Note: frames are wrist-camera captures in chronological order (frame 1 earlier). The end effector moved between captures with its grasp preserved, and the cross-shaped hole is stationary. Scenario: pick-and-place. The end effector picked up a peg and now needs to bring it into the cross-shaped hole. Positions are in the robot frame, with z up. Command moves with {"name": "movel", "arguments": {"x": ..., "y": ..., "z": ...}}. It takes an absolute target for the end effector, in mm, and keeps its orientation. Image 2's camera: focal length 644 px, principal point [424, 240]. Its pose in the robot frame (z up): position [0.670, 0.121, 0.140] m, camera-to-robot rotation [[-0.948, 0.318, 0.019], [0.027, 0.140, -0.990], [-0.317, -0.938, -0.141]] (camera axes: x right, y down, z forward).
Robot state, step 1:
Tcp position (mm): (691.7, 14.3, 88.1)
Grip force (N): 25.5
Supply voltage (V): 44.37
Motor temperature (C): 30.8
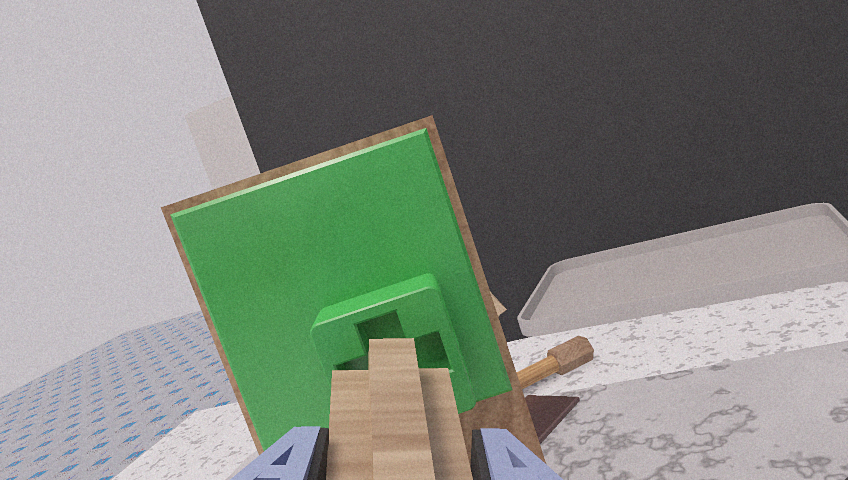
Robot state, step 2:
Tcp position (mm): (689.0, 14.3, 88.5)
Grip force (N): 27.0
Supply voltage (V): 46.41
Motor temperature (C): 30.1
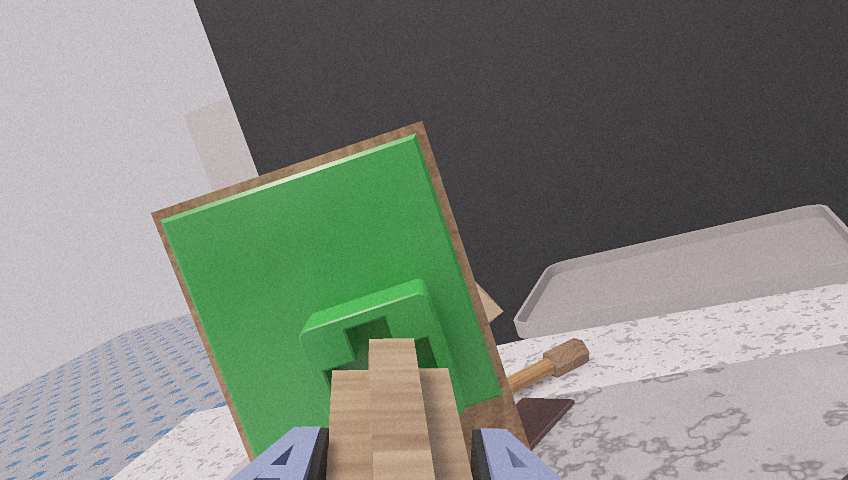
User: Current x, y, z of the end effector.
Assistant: (689.0, 14.3, 88.5)
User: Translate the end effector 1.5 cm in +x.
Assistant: {"name": "movel", "arguments": {"x": 704.0, "y": 14.3, "z": 88.5}}
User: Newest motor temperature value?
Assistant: 30.1 C
